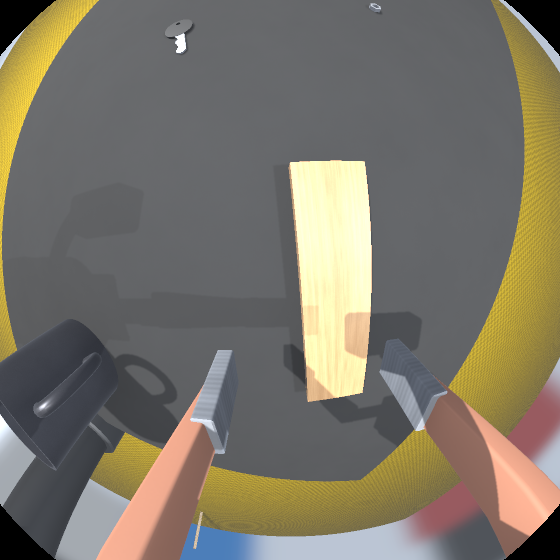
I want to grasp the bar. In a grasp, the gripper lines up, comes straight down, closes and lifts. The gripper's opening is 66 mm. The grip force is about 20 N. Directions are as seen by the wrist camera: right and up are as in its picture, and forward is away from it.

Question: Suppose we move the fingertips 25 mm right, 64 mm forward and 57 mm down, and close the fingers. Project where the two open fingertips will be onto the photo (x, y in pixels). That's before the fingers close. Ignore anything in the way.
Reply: [288, 402] and [369, 393]

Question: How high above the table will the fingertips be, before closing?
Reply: 10 mm

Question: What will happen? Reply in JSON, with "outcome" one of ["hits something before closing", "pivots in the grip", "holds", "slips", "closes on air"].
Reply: {"outcome": "holds"}
